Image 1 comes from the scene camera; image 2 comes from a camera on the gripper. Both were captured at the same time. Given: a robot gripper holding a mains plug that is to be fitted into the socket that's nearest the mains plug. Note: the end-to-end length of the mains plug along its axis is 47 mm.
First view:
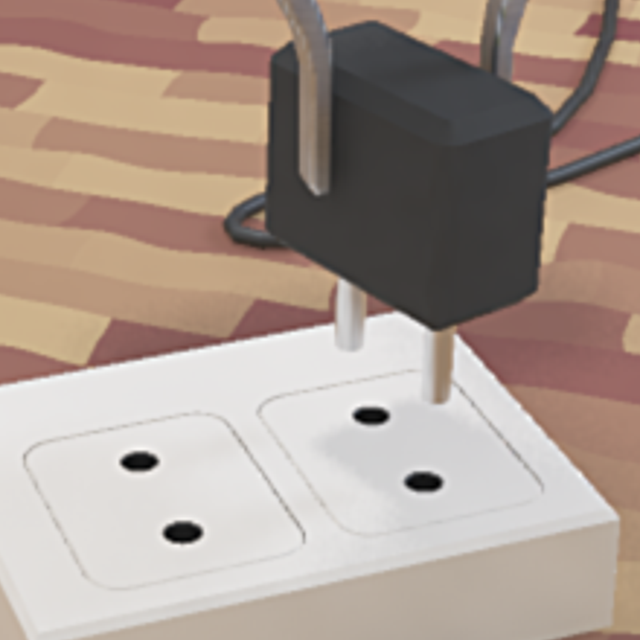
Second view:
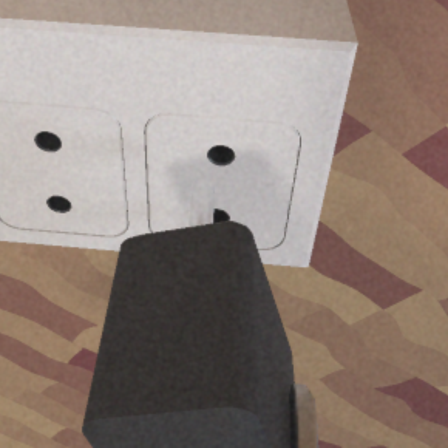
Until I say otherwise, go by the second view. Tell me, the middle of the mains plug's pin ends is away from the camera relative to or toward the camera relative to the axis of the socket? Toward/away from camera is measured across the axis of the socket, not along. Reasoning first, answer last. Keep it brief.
The second view: tip at (215, 220), socket at (219, 188)
The first view: tip at (391, 373), socket at (396, 448)
Let g be the gap along the axis, d the offset away from the second view's camera, and s the offset to the right in the second view
s ≈ -0.1 mm
In the second view it looks 6.3 mm out along the axis: 0.72 g + 0.69 d = 6.3
In the first view it looks 10.7 mm out along the axis: 0.84 g - 0.49 d + 0.22 s = 10.7
Solving: g = 11.2 mm, d = -2.6 mm
Answer: Toward

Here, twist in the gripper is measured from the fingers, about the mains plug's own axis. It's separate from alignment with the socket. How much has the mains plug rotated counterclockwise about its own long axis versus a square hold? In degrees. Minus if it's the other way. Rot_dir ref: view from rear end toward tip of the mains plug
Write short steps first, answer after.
Across its tip, its midline runs from (205, 221) to (226, 218)
Square in the fingers, that would run from (205, 219) to (226, 220)
So it's rolled about 17° counterclockwise
Answer: 17

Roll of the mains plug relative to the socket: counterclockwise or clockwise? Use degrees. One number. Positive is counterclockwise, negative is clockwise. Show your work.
Across its tip, its midline runs from (205, 221) to (226, 218)
Matched to the socket, that would run from (205, 219) to (226, 220)
So it's rolled about 17° counterclockwise
Answer: 17

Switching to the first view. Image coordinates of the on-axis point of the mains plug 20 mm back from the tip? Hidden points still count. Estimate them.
(398, 248)

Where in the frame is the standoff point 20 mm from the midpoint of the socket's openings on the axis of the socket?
(400, 328)

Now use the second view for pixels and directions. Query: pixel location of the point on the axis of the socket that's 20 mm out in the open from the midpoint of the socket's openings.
(212, 267)

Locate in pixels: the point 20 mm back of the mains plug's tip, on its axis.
(212, 312)

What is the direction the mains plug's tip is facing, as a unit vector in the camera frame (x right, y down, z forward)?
[0.04, -0.56, 0.83]

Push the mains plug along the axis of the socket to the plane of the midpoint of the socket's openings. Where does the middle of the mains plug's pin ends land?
(219, 179)

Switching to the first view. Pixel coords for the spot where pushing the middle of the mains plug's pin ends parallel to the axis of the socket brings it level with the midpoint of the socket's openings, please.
(389, 439)
